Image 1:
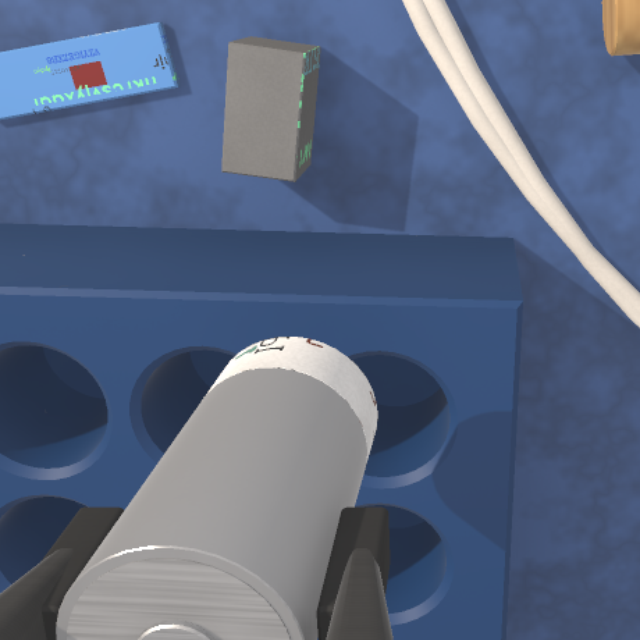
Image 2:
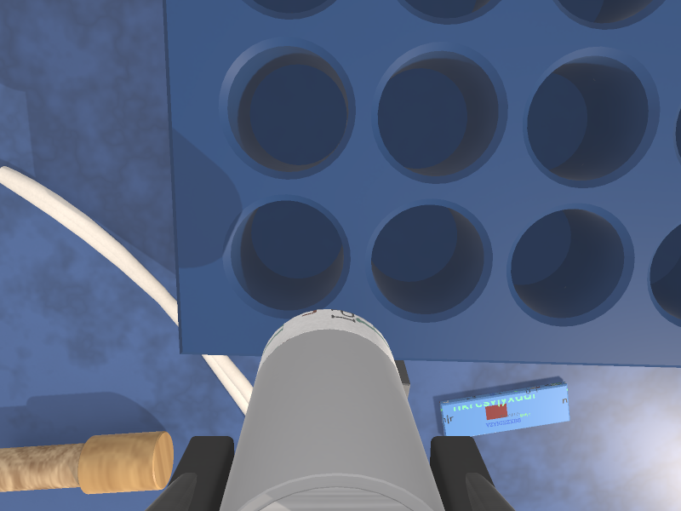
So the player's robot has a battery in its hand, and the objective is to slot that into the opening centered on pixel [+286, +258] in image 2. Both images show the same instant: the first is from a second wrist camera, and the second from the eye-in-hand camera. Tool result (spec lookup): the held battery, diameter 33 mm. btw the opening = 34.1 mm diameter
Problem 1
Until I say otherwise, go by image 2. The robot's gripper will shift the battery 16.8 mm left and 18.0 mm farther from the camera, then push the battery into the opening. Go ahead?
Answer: No. That move goes the wrong way. Swing the battery's tail end 2.0 deg left, pivoting on its leading end. Move the battery 16.8 mm left and 18.0 mm closer to the camera. Then slide it straight in.
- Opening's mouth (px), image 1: (380, 421)
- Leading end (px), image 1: (296, 410)
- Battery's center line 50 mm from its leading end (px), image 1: (210, 592)
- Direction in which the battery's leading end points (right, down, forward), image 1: [0.04, -0.30, 0.95]
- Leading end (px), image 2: (327, 372)
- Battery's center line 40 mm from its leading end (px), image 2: (330, 480)
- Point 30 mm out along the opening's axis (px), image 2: (273, 288)
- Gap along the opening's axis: 31.6 mm
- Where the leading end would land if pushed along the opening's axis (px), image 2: (329, 325)
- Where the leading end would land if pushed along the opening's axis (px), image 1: (323, 343)

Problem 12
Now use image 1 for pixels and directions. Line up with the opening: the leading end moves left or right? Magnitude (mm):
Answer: Right, 18.4 mm

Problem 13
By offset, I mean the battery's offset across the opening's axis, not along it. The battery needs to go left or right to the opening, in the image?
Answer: Right

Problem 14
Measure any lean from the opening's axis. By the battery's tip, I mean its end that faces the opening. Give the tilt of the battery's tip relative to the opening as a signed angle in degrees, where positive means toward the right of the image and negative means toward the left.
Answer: +1.9°
